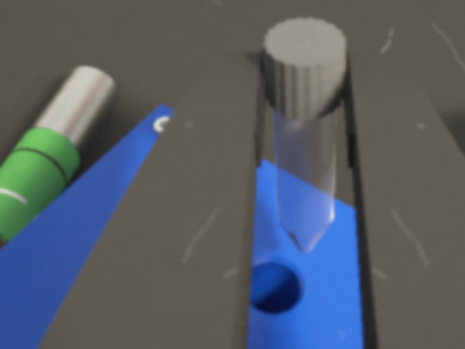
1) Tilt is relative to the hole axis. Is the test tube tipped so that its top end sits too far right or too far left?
left

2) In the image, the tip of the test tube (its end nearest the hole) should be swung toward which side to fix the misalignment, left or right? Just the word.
left

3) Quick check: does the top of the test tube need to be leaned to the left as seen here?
No.

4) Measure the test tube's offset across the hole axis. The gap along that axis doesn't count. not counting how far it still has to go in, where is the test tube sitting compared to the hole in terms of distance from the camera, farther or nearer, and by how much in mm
farther, 2 mm

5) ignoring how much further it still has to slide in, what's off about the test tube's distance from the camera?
it's too far

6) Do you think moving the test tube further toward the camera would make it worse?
No

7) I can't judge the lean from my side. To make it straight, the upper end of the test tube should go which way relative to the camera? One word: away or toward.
toward

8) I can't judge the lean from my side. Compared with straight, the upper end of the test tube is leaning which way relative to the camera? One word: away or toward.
away

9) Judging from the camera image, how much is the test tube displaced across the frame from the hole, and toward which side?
5 mm toward the right

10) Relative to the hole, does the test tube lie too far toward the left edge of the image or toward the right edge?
It lies too far toward the right edge.

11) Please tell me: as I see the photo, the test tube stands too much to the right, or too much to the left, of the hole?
Too much to the right
